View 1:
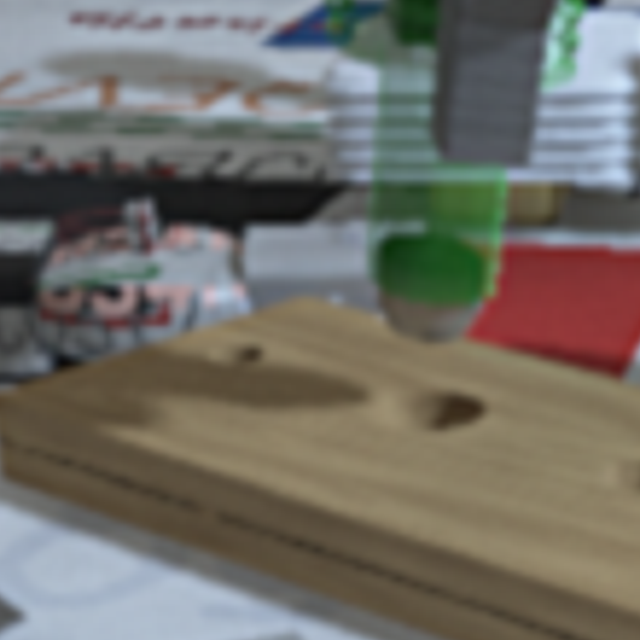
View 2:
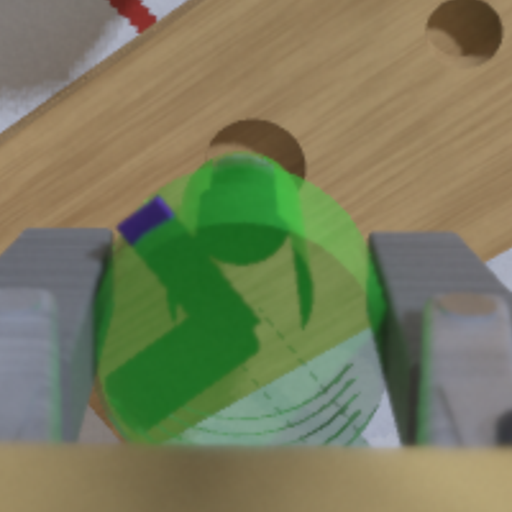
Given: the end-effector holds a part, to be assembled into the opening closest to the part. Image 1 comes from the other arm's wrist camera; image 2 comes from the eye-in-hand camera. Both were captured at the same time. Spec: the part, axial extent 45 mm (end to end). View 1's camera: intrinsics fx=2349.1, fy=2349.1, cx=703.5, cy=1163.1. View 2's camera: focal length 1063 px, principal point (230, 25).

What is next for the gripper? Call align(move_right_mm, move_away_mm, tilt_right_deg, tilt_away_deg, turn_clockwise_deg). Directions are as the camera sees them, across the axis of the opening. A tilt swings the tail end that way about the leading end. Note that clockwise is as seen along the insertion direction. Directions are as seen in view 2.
align(0.9, 0.3, -5, 10, 0)
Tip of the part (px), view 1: (425, 326)
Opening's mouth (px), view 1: (427, 410)
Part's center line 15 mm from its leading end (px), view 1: (437, 198)
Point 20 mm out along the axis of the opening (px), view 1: (415, 237)
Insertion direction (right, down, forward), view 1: [0.00, 0.80, 0.59]
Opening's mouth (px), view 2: (255, 166)
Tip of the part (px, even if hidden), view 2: (241, 194)
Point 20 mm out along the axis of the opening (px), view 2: (236, 237)
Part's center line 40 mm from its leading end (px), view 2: (239, 334)
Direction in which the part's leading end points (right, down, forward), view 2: [0.01, -0.17, 0.99]
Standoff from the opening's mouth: 9.7 mm
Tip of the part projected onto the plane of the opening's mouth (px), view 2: (249, 162)
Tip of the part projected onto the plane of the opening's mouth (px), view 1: (431, 408)
